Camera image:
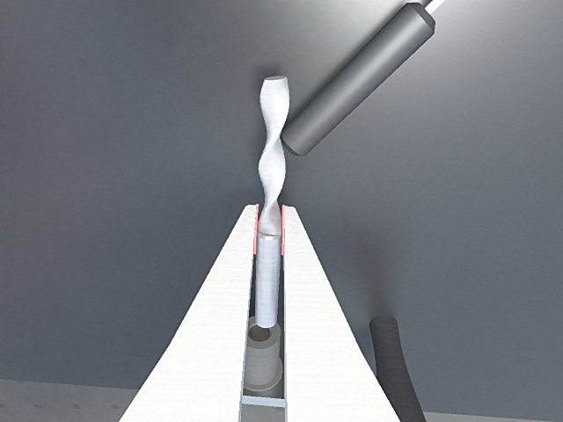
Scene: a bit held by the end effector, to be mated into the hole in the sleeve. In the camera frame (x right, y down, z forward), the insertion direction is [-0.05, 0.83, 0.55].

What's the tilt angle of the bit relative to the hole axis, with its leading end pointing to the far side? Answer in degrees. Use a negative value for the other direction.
-4
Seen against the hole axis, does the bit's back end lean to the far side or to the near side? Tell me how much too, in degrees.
Far side, 4°
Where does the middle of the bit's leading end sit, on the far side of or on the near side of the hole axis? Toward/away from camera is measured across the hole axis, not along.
Near side
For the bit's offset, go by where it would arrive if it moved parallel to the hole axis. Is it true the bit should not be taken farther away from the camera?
No
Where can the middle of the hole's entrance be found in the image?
(259, 331)
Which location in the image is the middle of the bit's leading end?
(265, 321)
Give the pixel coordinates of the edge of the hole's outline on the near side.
(259, 340)
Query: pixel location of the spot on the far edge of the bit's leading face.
(266, 315)
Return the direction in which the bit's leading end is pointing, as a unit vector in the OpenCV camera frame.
[-0.05, 0.87, 0.49]
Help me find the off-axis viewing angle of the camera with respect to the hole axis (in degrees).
40°
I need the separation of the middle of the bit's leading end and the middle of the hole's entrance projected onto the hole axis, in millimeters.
12.2 mm
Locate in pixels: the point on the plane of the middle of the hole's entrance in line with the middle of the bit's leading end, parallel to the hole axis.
(264, 343)
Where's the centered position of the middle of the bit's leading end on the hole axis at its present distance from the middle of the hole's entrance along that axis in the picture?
(260, 309)
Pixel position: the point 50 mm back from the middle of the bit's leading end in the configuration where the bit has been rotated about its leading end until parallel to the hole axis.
(271, 203)
